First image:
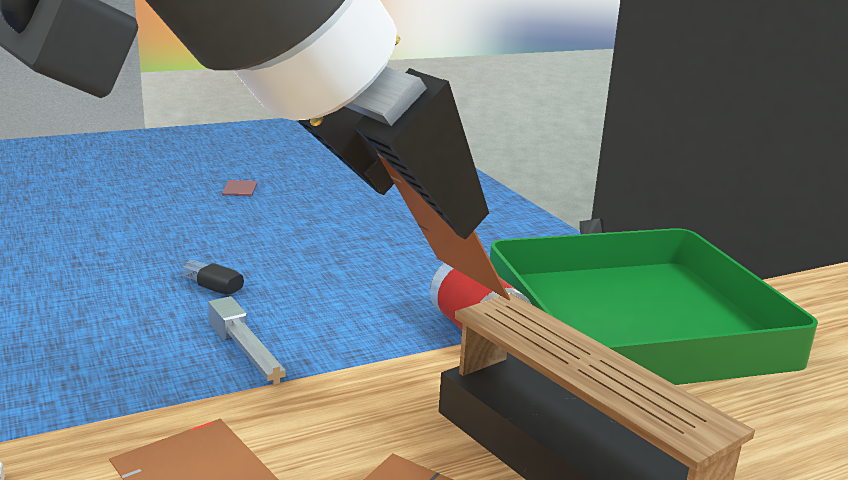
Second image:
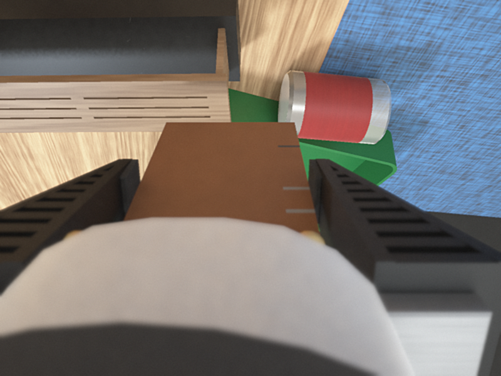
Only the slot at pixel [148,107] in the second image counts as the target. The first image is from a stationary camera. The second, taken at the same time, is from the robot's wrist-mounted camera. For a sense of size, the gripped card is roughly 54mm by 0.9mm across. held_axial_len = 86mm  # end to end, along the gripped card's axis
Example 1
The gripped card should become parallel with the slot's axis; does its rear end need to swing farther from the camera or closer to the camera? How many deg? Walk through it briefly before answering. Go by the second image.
If it were straight, the gripped card would be seen about 53° from end-on
It's seen about 22° from end-on
Its rear end leans 53 - 22 = 31° closer to the camera, so its tip points farther from the camera
Answer: 31° farther
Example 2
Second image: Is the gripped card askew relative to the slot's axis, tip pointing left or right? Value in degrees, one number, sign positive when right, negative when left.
5
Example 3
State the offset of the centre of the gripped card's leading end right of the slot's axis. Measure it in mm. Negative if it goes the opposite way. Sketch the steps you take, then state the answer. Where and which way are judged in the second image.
Tip at (230, 123), slot at (148, 107)
Gap along the axis ≈ 13.7 mm
Pushed straight in, it lands at (231, 97)
Its miss has a component of 81.5 px right
Scale that way ≈ 2.28 px/mm
Offset = 81.5 / 2.28 = 35.7 mm
Answer: 35.7
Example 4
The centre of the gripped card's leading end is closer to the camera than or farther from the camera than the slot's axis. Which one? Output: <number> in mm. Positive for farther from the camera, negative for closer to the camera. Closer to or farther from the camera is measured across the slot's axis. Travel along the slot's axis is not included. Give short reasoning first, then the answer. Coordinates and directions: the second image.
The second image: tip at (230, 123), slot at (148, 107)
The first image: tip at (472, 278), slot at (535, 332)
Let g be the gap along the axis, d the offset away from the second image's camera, and s the offset to the right in the second image
s ≈ 35.7 mm
In the second image it looks 0.3 mm out along the axis: 0.8 g + 0.6 d - 0.06 s = 0.3
In the first image it looks -32.2 mm across the axis (right is positive): 0.81 d - 0.59 s = -32.2
Solving: g = 13.4 mm, d = -13.7 mm
Answer: -13.7
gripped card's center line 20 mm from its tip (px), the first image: (457, 250)
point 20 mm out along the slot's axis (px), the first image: (539, 293)
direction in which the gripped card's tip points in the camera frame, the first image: [0.39, 0.68, 0.62]
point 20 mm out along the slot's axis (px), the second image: (143, 144)
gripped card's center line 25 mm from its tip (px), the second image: (227, 147)
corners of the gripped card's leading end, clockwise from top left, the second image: (169, 122), (291, 122), (291, 124), (169, 124)
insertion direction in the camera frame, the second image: [0.01, -0.88, 0.48]
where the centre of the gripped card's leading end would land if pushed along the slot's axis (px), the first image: (470, 304)
